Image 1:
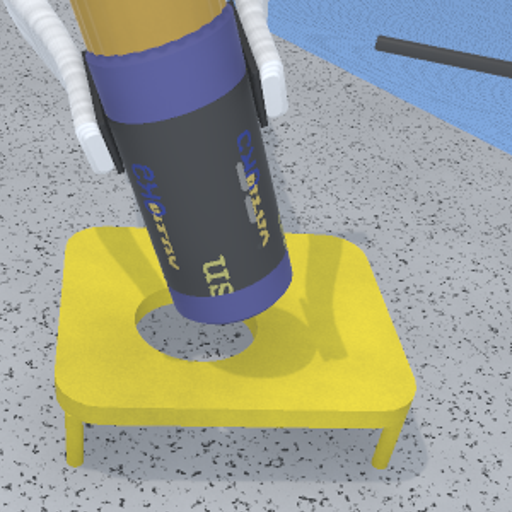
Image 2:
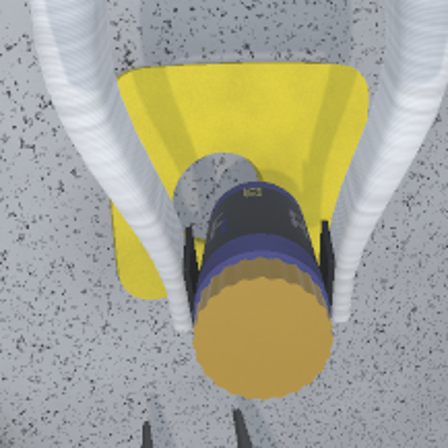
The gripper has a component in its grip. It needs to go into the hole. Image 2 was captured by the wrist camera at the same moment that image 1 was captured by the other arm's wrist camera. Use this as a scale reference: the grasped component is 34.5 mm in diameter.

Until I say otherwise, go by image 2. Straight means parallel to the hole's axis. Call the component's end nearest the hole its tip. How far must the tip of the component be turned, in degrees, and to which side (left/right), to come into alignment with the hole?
20 degrees, left
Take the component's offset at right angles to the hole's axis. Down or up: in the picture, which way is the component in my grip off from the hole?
down
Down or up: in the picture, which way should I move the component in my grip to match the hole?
up
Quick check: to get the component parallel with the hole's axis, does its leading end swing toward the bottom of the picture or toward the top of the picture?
Up
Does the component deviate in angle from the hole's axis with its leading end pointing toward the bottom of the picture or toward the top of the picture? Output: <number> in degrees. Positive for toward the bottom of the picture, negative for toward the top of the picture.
3
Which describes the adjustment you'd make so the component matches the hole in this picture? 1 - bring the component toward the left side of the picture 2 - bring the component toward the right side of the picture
1
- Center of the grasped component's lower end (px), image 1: [233, 290]
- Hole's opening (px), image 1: [196, 321]
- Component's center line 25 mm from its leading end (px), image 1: [211, 214]
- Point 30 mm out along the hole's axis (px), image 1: [205, 235]
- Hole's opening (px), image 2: [220, 199]
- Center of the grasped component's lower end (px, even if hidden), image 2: [256, 225]
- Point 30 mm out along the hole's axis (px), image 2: [247, 225]
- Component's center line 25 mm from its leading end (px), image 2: [258, 249]
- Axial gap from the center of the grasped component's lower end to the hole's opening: 16.0 mm
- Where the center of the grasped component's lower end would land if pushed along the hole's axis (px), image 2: [241, 211]
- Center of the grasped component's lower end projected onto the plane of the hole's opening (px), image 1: [227, 334]
